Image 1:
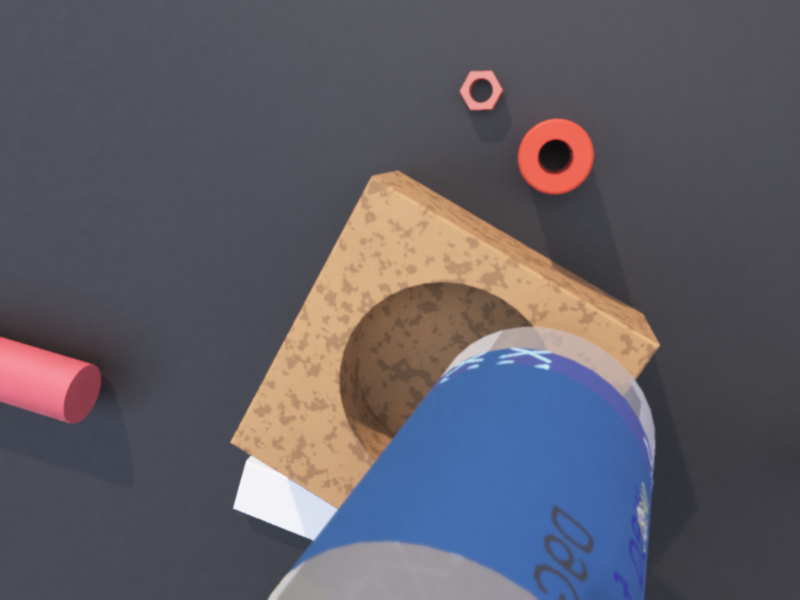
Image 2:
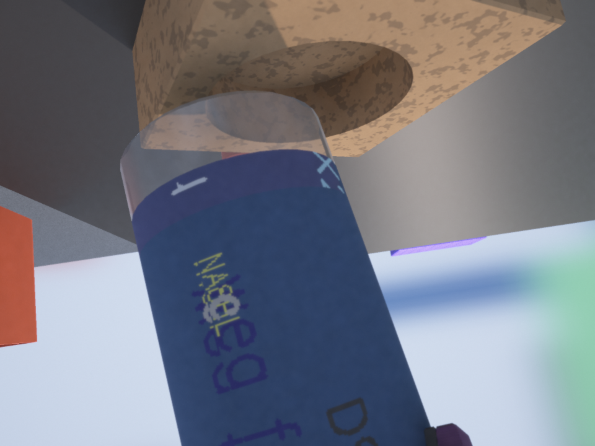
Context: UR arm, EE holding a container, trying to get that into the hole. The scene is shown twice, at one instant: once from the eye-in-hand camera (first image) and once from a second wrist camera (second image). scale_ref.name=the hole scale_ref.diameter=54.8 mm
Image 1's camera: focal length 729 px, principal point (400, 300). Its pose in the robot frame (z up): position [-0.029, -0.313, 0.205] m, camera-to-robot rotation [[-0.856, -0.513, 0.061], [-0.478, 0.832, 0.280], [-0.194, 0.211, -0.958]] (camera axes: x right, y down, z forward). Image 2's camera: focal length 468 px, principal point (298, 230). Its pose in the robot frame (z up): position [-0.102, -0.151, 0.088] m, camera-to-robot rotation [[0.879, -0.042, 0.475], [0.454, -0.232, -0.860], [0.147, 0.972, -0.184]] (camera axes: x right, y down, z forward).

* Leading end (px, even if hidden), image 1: (540, 427)
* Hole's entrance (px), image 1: (444, 389)
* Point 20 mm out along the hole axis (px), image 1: (432, 418)
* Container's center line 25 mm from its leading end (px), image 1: (518, 482)
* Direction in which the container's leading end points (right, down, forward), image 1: [0.35, -0.29, 0.89]
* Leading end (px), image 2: (222, 147)
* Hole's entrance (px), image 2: (309, 102)
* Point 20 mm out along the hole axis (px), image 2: (320, 173)
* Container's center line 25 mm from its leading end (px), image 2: (249, 238)
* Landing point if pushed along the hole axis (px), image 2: (218, 109)
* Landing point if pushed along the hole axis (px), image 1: (540, 411)
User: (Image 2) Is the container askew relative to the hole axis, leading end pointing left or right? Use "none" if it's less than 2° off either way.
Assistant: Left
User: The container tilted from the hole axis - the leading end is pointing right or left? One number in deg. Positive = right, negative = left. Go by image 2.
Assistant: -9
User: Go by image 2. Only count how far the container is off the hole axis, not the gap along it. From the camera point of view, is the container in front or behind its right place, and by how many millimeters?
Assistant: In front, 3 mm
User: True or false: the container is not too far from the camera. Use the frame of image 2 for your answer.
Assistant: True
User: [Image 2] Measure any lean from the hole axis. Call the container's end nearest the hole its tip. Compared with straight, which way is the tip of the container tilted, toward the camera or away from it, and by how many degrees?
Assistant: Away from the camera, 5°
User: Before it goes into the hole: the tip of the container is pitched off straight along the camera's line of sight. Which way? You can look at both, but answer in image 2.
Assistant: Away from the lens
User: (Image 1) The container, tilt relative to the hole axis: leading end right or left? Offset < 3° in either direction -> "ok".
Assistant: Right
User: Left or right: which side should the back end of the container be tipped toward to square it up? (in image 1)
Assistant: Right
